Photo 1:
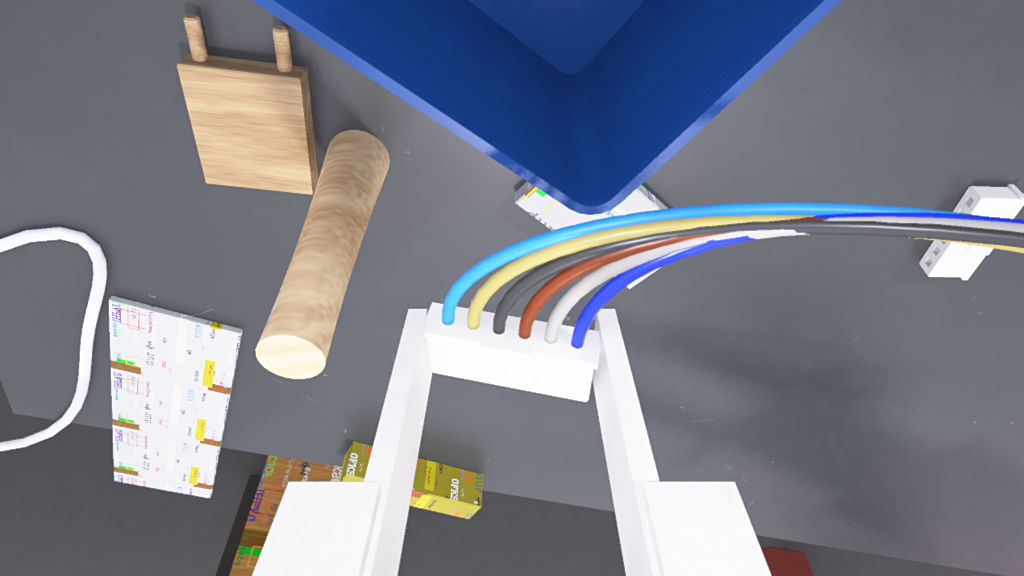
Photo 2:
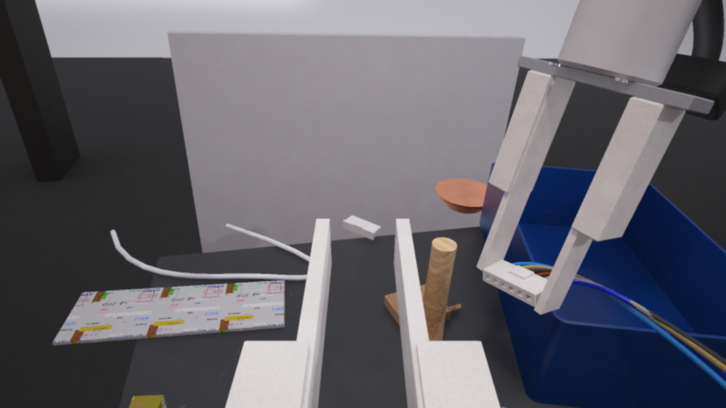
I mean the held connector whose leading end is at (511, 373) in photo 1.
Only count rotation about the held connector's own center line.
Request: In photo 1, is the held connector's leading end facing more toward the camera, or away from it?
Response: Away

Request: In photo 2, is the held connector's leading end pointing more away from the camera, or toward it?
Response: Toward

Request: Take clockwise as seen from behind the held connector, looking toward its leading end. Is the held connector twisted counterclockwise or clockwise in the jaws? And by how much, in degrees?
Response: 13° clockwise
